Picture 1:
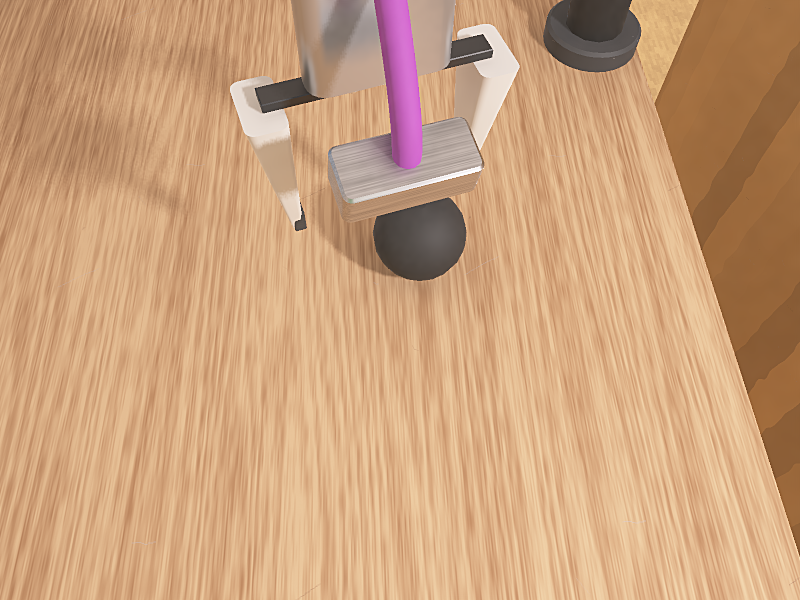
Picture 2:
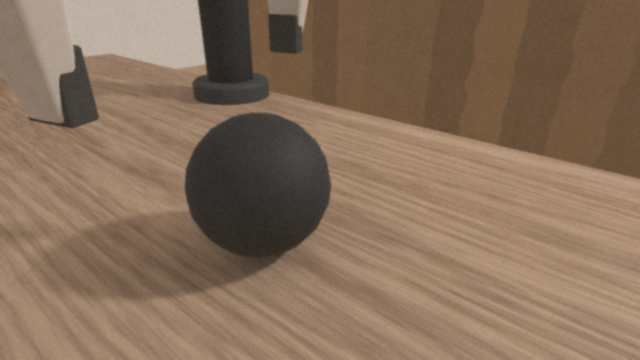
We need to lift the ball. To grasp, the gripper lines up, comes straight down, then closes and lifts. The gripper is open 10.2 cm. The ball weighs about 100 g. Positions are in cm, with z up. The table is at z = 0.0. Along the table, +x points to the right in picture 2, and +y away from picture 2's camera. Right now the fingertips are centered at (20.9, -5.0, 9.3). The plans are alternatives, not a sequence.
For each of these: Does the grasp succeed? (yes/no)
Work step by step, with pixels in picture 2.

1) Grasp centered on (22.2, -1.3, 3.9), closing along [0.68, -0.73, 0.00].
Open fingertips: (219, 143) and (348, 213)
Their height above the table: 3.9 cm
Way in: clear.
The fingers overlap it by 3.0 cm from their tips.
Width at the pads: 6.7 cm
Once gripped, the pads press on it about 10° from head-on.
Weight: about 100 g
Center of mass: (259, 184), 0.8 cm horizontally from the middle of where it's gripped
The pads can hold that.
Answer: yes

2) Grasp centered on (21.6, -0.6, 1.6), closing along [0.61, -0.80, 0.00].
Open fingertips: (223, 171) and (321, 251)
Their height above the table: 1.6 cm
Way in: clear.
The fingers overlap it by 5.3 cm from their tips.
Width at the pads: 6.7 cm
Once gripped, the pads press on it about 5° from head-on.
Weight: about 100 g
Center of mass: (259, 184), 0.7 cm horizontally from the middle of where it's gripped
The pads can hold that.
Answer: yes
